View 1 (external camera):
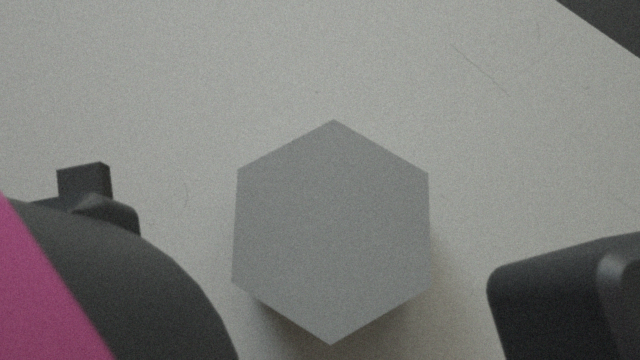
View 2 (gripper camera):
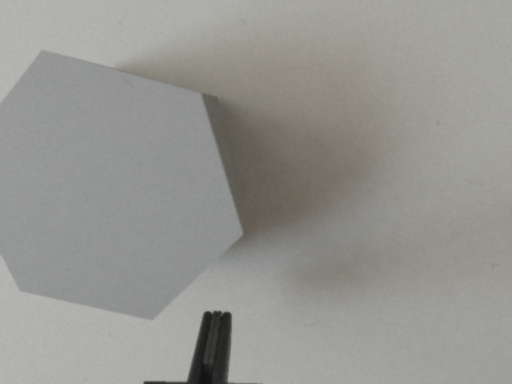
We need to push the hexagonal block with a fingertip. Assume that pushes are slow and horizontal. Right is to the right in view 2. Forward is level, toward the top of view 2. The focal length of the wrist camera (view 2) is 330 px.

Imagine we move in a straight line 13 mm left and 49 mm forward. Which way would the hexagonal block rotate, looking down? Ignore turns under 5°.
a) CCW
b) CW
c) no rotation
a

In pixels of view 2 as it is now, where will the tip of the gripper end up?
(175, 209)

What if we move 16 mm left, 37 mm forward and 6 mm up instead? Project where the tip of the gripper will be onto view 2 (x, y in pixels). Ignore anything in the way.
(166, 248)

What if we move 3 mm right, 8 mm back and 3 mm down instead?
(225, 340)

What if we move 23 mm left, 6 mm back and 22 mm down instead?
(173, 307)

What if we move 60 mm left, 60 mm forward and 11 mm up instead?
(16, 185)

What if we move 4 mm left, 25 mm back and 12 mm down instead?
(212, 357)
